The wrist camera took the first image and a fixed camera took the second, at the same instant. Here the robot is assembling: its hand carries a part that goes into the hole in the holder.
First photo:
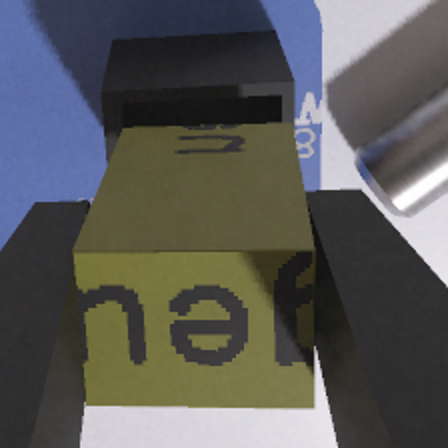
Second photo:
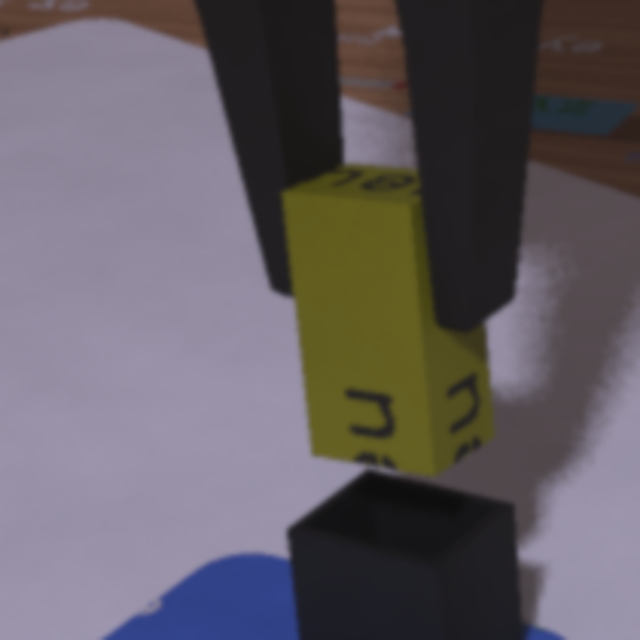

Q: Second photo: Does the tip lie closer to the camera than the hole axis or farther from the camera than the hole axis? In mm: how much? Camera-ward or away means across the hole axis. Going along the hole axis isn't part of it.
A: farther, 0.1 mm
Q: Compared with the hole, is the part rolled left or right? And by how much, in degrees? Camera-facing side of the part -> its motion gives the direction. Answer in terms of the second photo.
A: 0 degrees
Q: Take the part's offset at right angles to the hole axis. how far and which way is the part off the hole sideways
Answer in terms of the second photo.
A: 1.3 mm right
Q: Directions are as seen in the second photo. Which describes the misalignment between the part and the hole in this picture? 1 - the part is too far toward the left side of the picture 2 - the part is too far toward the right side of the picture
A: 2
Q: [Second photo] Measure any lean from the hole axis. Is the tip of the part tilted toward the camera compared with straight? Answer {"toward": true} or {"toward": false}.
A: {"toward": true}
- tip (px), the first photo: (209, 184)
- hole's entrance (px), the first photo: (199, 157)
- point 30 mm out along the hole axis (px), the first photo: (206, 262)
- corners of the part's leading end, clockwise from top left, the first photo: (123, 127), (292, 122), (293, 240), (131, 242)
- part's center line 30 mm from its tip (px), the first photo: (199, 288)
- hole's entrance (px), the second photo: (400, 516)
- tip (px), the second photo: (403, 447)
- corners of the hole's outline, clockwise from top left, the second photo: (303, 526), (370, 475), (497, 506), (433, 560)
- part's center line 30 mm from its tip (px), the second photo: (384, 245)
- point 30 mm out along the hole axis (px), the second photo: (384, 326)
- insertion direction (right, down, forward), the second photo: [0.05, 0.89, 0.46]
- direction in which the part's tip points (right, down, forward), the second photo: [0.07, 0.92, 0.37]
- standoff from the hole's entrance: 11.1 mm
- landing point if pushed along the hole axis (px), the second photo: (409, 515)
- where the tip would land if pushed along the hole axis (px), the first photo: (206, 151)
